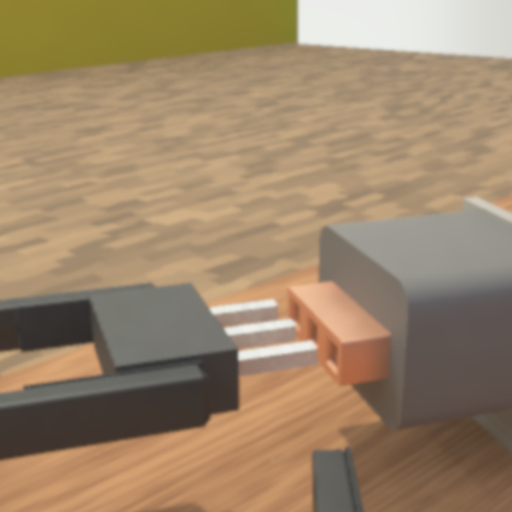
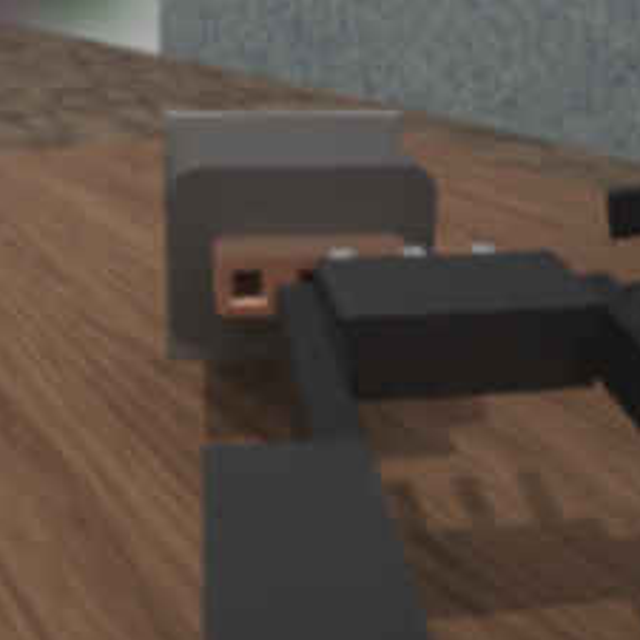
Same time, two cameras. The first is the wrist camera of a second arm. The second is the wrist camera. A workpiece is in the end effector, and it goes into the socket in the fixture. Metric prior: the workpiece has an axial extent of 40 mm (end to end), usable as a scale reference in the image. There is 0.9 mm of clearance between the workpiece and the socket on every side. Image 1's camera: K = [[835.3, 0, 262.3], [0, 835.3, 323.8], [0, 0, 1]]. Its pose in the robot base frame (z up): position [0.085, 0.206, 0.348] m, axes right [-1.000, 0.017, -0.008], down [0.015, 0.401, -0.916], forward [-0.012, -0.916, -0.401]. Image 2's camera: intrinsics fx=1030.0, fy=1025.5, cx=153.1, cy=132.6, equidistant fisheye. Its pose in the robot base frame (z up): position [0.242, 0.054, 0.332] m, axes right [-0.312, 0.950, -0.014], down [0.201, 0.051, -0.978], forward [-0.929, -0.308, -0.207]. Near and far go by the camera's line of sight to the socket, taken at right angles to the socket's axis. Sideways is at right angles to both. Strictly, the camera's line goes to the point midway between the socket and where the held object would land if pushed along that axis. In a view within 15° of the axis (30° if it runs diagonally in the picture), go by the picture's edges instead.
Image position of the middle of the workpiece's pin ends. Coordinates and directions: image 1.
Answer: [293, 330]
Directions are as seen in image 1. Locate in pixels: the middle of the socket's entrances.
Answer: [312, 333]
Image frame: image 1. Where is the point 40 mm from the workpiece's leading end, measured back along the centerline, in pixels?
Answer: [104, 356]
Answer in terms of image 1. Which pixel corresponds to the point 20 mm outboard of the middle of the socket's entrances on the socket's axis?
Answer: [230, 345]
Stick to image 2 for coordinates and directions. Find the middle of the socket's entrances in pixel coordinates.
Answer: [315, 285]
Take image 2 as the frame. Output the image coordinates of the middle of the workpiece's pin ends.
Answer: [409, 257]
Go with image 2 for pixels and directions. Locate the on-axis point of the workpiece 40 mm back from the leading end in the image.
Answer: [473, 353]
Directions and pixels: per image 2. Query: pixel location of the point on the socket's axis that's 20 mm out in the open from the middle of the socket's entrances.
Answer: [330, 328]
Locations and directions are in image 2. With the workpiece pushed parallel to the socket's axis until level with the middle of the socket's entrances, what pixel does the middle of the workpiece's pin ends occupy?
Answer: [398, 239]
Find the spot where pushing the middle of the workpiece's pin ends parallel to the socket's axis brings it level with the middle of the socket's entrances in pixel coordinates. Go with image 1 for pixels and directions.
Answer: [336, 324]
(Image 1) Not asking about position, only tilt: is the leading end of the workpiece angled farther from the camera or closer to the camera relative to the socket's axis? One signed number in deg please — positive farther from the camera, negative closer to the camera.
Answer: 0.2
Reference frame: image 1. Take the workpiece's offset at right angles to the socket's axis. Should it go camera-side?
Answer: No.
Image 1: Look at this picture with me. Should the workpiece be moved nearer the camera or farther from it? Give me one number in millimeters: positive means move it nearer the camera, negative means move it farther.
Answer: -16.9 mm
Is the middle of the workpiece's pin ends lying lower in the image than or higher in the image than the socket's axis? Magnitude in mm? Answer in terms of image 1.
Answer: higher, 1.3 mm
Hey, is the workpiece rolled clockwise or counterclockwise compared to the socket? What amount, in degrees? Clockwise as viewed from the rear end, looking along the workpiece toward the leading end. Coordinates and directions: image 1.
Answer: counterclockwise, 0.4°
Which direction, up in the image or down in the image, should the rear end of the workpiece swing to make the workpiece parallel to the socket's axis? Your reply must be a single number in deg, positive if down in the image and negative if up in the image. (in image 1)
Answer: -0.1
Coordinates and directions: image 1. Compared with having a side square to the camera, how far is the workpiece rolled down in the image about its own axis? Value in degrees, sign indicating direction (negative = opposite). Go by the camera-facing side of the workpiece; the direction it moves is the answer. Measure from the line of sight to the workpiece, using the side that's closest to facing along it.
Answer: 25.0
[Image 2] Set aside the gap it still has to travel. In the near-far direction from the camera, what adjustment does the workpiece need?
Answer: Move it farther from the camera.
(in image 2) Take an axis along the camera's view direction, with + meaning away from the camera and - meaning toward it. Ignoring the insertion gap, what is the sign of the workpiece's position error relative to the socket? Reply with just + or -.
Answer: -
